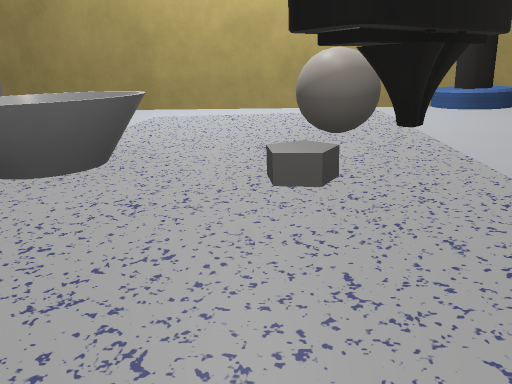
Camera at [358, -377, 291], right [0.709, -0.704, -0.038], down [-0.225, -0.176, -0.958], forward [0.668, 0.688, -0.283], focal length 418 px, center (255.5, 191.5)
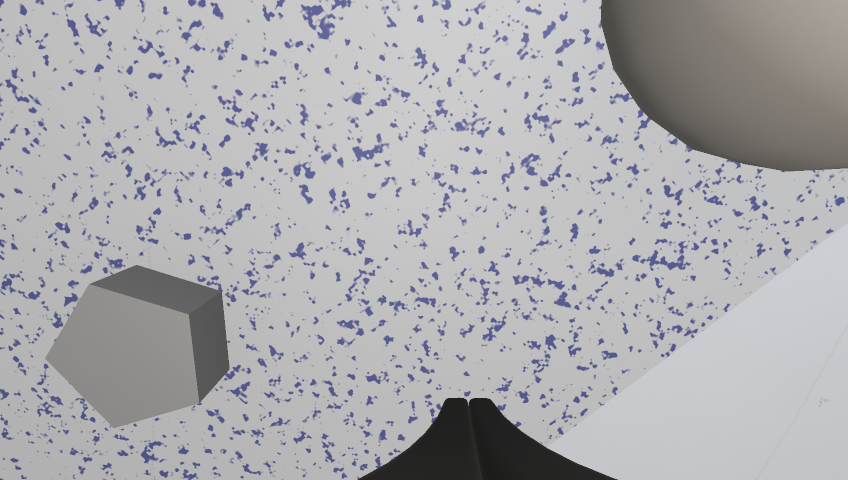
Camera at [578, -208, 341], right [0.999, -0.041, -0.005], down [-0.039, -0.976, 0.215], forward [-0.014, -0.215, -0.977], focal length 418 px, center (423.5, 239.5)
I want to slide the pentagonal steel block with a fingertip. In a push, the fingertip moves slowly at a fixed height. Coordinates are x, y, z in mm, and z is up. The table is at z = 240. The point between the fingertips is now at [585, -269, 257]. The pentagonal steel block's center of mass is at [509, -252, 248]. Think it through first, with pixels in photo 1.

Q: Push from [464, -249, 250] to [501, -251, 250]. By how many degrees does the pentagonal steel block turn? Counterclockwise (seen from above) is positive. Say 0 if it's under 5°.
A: Center of mass: [300, 162]
Path: [225, 176] to [288, 161]
The line of the push goes through the center of mass.
That leaves almost no lever to turn it.
Answer: 0
